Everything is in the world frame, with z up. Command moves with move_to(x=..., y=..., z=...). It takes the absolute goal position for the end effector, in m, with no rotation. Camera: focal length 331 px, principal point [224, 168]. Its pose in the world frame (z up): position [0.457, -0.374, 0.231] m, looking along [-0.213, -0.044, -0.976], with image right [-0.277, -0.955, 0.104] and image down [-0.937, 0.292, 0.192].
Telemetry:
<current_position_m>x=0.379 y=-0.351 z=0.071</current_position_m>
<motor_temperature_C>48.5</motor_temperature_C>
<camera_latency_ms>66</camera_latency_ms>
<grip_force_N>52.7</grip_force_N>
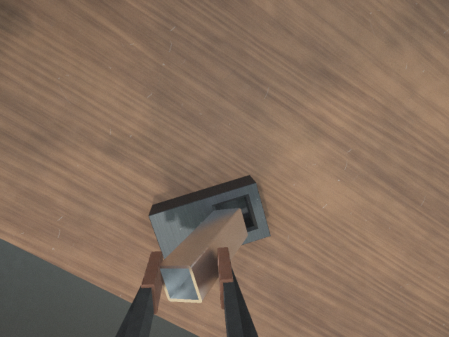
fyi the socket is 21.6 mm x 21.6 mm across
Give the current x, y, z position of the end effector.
x=0.379 y=-0.351 z=0.071
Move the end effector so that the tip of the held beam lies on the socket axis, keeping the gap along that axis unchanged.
move_to(x=0.379, y=-0.355, z=0.071)
